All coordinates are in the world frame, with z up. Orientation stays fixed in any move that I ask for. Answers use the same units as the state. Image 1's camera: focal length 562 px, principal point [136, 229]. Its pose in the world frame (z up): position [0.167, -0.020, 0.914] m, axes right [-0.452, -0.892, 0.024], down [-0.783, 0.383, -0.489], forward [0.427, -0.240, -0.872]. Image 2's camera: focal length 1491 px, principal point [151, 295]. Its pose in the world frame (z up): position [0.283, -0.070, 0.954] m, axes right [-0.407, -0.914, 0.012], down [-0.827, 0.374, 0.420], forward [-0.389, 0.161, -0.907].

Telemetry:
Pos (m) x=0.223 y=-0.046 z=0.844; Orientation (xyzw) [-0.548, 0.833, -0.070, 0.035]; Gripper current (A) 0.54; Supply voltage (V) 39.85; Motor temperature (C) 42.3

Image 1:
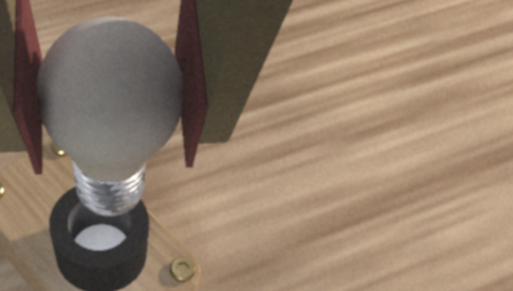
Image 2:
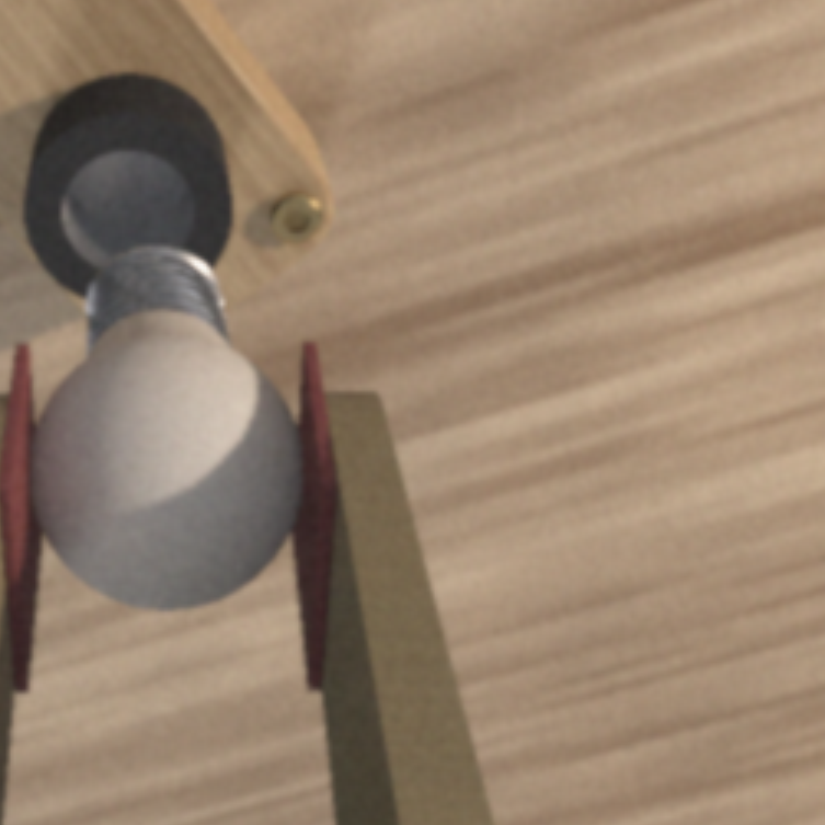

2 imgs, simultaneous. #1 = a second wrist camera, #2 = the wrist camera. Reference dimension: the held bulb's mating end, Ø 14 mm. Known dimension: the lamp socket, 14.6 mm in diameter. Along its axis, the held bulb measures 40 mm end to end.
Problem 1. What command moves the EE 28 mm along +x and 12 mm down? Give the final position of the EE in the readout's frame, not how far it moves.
x=0.251 y=-0.046 z=0.832
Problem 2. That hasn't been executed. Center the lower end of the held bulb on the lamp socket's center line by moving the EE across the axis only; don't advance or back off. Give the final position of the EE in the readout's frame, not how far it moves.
x=0.226 y=-0.045 z=0.844
